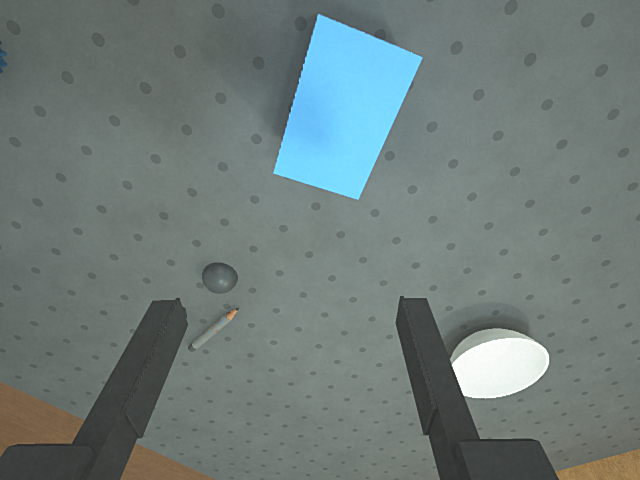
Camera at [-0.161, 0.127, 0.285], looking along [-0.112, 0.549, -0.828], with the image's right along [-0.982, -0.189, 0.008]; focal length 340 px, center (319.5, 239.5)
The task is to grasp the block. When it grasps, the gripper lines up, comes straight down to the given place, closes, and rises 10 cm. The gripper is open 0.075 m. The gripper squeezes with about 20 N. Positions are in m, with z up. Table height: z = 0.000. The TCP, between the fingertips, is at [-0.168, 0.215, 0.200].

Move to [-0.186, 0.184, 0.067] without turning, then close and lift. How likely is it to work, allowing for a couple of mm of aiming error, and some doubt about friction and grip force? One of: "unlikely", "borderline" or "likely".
borderline
